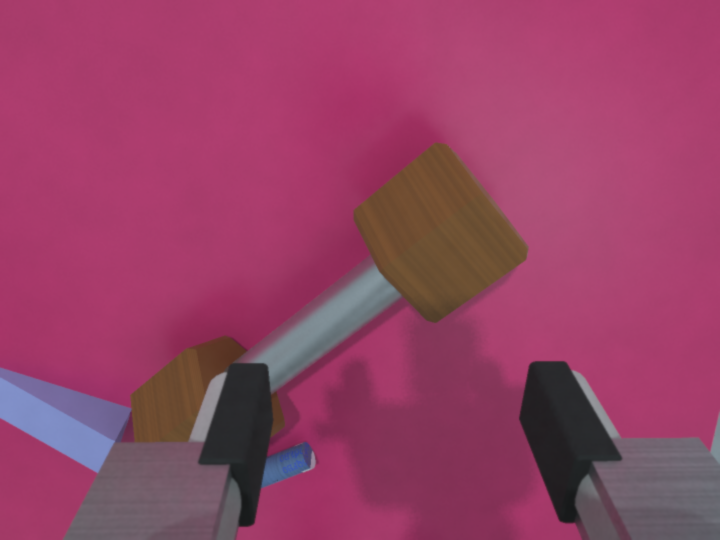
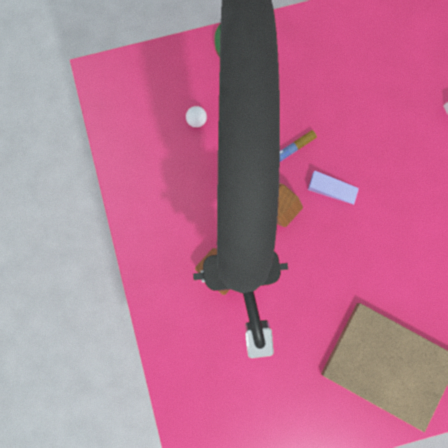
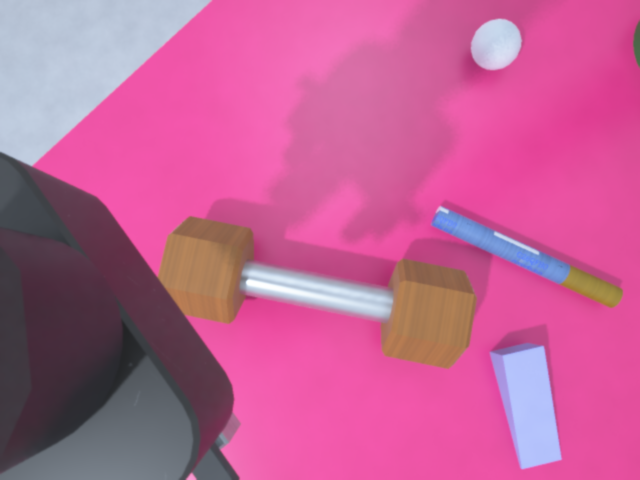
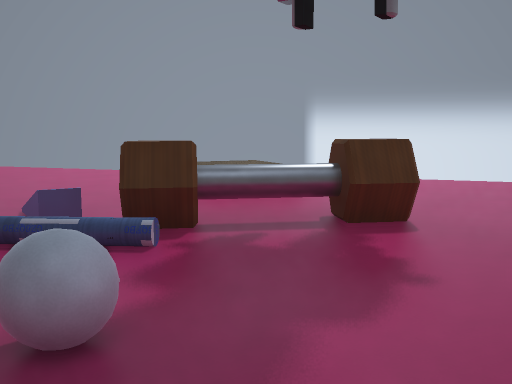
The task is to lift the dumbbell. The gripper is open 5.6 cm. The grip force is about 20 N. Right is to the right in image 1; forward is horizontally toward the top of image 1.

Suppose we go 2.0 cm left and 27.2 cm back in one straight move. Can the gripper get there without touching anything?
Yes
